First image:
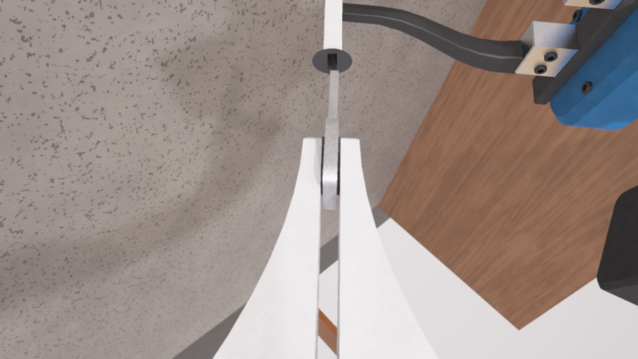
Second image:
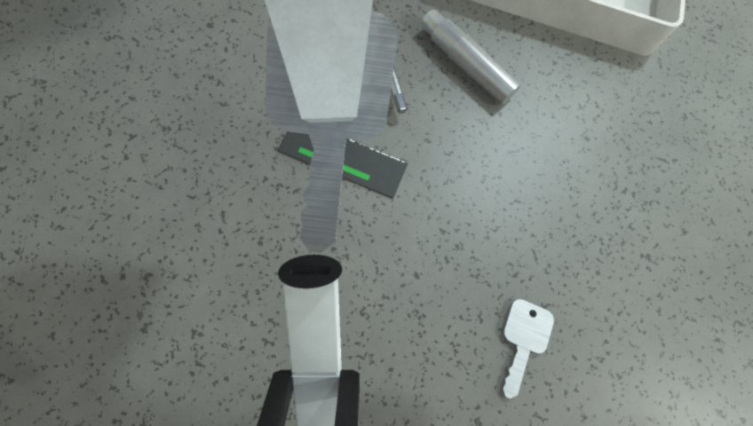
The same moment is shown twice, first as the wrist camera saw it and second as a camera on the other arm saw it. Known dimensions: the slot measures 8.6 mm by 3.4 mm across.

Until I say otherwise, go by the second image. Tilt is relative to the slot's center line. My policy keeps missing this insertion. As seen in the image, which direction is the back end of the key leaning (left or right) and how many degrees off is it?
Right, 7.2 degrees

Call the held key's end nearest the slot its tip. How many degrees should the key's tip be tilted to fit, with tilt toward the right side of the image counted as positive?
7.2°

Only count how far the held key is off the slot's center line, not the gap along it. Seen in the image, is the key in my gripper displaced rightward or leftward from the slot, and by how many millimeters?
Rightward, 1.5 mm

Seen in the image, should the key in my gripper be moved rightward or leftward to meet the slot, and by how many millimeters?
Leftward, 1.5 mm

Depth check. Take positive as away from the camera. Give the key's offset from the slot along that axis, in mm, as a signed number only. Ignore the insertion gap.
-1.2

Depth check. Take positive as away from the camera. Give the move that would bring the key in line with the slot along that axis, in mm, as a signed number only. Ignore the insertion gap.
+1.2

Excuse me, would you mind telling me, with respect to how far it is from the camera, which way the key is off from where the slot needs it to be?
Too near the camera
